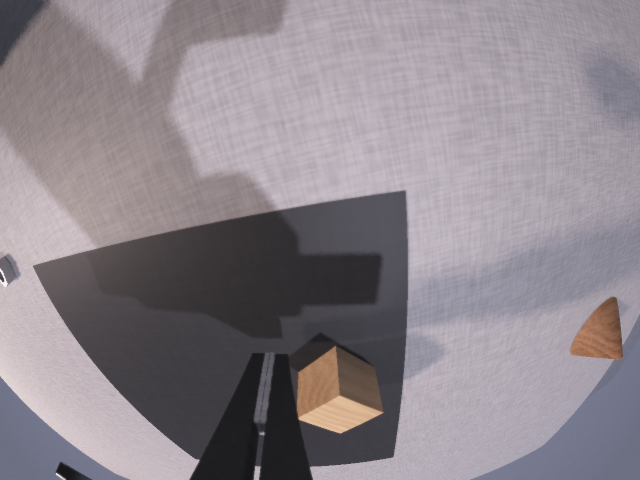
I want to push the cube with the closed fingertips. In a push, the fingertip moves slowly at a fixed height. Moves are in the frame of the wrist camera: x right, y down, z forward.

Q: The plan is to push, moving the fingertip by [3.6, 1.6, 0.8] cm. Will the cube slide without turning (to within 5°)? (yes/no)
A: no

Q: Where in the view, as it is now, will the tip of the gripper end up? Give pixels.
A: [352, 382]
